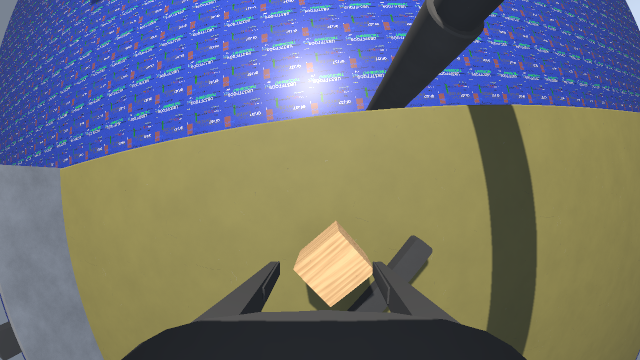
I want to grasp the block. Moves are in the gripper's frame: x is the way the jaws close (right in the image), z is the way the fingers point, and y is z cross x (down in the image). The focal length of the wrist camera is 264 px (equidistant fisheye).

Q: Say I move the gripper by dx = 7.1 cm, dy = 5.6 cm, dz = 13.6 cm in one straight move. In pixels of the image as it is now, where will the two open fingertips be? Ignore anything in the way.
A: (363, 275) and (409, 273)

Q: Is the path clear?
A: No.

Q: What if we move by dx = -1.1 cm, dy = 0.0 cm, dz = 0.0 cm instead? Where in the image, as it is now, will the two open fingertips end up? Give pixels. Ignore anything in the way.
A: (262, 266) and (354, 268)

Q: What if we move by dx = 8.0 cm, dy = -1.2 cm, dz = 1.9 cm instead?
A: (401, 241) and (471, 237)
